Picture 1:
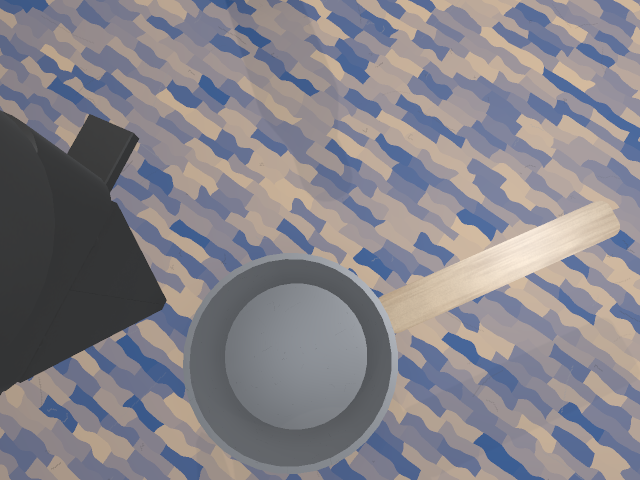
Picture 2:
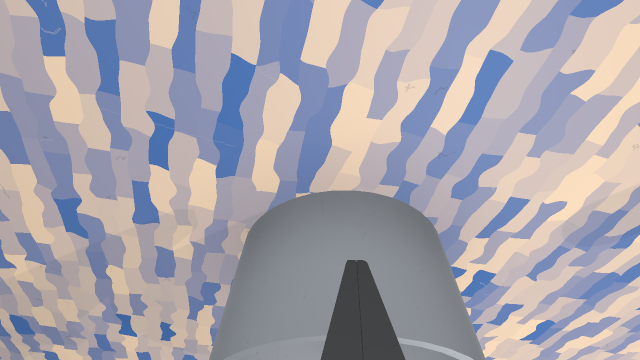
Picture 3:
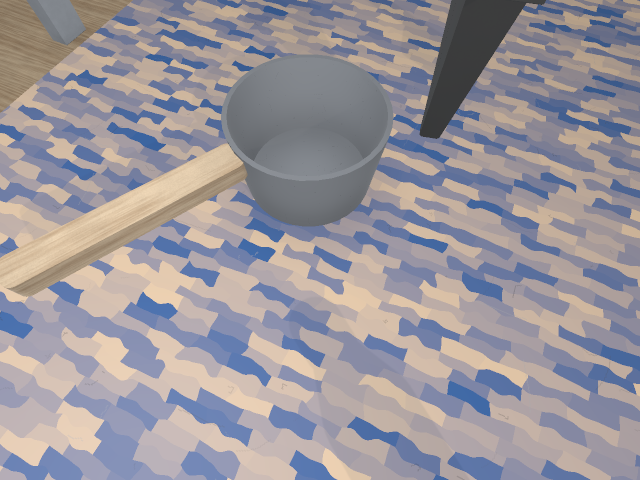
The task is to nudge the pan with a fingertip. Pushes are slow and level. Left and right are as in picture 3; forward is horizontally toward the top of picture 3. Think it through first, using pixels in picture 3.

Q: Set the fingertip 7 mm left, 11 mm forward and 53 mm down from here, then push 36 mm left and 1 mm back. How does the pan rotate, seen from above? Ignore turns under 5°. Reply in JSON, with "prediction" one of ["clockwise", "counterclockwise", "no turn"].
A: Center of mass: [296, 156]
Path: [400, 170] to [355, 171]
Looking along the push, its line passes 1 mm right of the center of mass.
That leaves almost no lever to turn it.
Answer: {"prediction": "no turn"}
